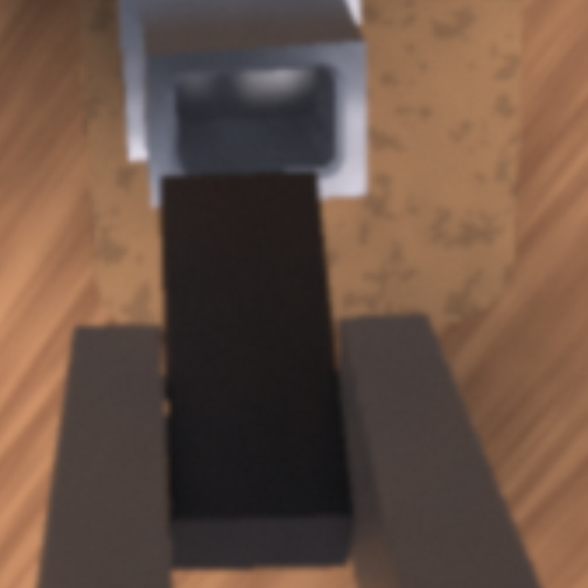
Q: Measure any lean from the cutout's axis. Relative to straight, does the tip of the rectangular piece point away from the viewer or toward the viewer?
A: toward

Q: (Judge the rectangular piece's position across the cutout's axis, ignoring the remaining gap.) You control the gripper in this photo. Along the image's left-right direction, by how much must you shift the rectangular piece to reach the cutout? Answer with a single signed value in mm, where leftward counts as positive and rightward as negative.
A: -4 mm

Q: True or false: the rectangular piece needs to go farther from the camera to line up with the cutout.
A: True

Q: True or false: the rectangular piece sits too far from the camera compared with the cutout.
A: False

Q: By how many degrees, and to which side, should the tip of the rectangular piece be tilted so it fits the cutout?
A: 7° to the left
